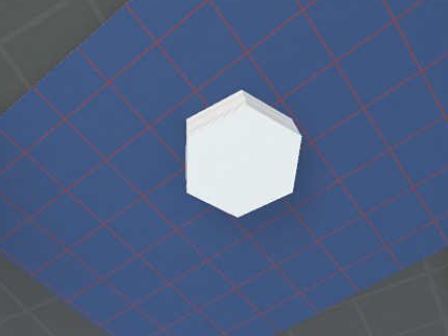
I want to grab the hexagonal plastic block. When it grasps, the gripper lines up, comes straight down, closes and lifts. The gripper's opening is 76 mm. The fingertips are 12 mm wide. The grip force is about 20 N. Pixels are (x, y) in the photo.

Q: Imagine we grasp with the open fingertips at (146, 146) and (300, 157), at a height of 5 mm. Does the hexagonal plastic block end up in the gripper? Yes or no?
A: Yes
